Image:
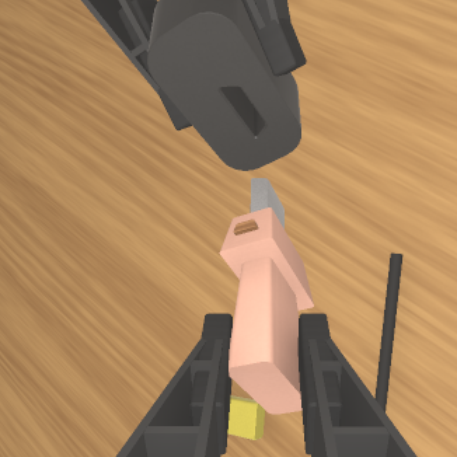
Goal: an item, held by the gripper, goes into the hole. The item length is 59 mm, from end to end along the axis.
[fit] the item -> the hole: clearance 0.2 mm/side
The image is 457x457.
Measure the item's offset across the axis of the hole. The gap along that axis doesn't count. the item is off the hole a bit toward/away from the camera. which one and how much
away, 20.7 mm
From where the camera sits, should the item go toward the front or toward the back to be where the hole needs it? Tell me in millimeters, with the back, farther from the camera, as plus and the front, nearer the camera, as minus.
-20.7 mm
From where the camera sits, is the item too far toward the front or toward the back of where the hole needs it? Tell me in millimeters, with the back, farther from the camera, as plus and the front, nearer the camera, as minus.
+20.7 mm
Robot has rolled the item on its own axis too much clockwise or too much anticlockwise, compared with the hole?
clockwise
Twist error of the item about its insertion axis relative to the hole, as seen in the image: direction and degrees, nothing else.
clockwise 7.5°
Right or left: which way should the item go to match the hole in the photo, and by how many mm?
Left, 5.8 mm
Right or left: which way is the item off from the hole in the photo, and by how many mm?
Right, 5.8 mm
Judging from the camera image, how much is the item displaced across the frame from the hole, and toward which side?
5.8 mm toward the right
